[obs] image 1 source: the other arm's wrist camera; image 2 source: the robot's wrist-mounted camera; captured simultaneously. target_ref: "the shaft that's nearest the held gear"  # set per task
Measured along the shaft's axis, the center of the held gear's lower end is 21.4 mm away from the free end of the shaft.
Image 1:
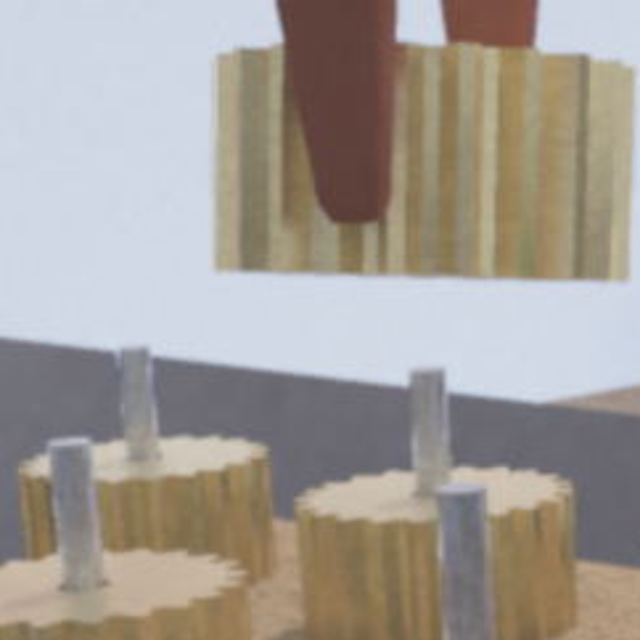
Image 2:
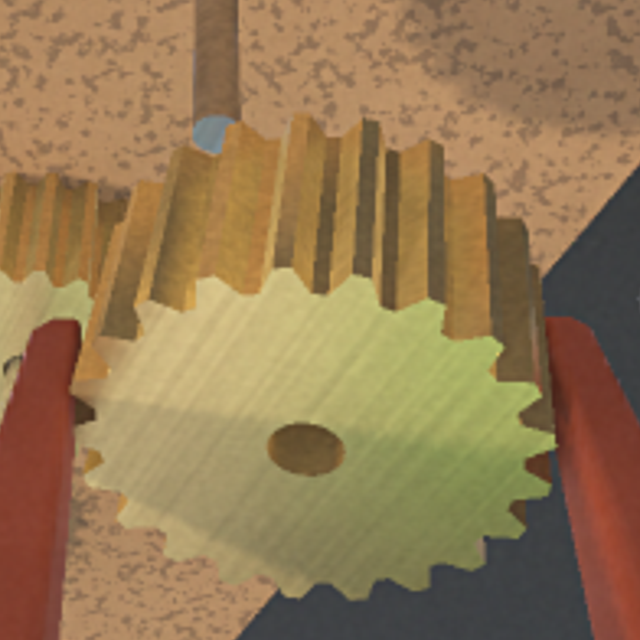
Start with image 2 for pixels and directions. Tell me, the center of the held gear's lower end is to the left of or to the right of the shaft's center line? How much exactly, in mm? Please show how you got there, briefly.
Leading end at [320, 285], shaft at [216, 134]
Gap along the axis ≈ 21.4 mm
Pushed straight on, it lands at [307, 132]
Its miss has a component of 91.0 px right
Scale that way ≈ 9.89 px/mm
Offset = 91.0 / 9.89 = 9.2 mm
Answer: 9.2 mm right
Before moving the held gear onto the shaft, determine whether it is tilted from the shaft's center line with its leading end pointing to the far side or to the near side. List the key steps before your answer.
If it were straight, the held gear would be seen about 46° from end-on
It's seen about 43° from end-on
Its back end leans 46 - 43 = 3° to the near side, so its leading end points to the far side
Answer: Far side
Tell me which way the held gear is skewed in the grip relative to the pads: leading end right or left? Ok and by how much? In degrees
7° right
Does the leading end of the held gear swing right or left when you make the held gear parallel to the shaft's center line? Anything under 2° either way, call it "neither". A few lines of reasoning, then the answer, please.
Leading end at [320, 285]
10 mm back along its center line: [313, 368]
If it were straight, that would be at [328, 372]
The difference has a component of 14.6 px left
At about 11.99 px/mm, that's 14.6 / 11.99 = 1.2 mm
Its back end leans asin(1.2 / 10) = 7° that way, so its leading end points right
Answer: Left
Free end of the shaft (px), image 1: [461, 488]
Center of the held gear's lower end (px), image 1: [421, 276]
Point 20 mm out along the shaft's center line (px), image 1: [449, 281]
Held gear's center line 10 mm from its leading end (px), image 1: [423, 164]
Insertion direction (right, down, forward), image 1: [0.05, 0.96, 0.29]
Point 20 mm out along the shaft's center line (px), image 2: [217, 276]
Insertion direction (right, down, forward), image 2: [0.01, -0.61, 0.79]
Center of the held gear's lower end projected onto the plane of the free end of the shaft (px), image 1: [435, 507]
